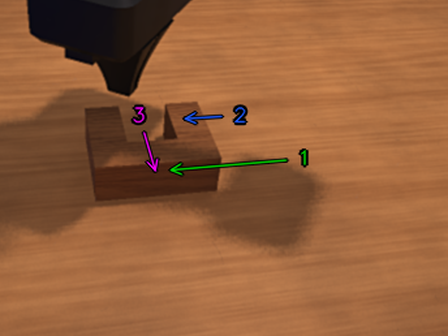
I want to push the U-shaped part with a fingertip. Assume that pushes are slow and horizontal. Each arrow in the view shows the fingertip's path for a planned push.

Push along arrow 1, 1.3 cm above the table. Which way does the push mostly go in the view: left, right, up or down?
left

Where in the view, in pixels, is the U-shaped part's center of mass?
[150, 152]

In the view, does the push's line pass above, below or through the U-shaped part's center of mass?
Below it

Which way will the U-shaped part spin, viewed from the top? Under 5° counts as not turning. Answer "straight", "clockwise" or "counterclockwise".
clockwise
